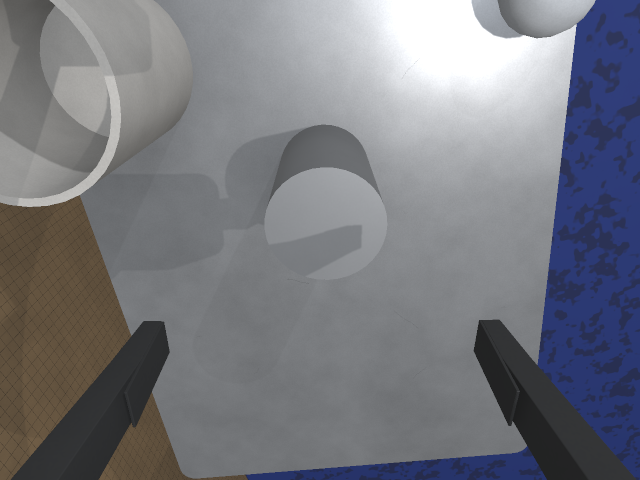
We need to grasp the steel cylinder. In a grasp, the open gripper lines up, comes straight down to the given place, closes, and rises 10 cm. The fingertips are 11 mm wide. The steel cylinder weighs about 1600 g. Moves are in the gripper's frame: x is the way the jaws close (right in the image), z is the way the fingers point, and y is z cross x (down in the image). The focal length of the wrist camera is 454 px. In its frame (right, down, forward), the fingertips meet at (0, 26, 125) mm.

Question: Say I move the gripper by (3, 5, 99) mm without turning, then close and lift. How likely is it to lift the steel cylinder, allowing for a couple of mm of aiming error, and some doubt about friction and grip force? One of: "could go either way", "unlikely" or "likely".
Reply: could go either way

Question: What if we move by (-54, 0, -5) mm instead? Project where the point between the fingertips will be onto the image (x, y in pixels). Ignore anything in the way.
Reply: (119, 348)

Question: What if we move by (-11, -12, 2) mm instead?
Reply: (280, 295)

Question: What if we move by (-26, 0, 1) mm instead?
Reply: (228, 335)

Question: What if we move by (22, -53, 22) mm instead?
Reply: (404, 126)

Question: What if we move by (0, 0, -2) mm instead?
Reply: (321, 341)

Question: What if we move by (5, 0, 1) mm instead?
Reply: (338, 333)

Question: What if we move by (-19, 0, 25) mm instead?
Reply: (264, 287)

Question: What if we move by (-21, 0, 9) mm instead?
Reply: (251, 318)
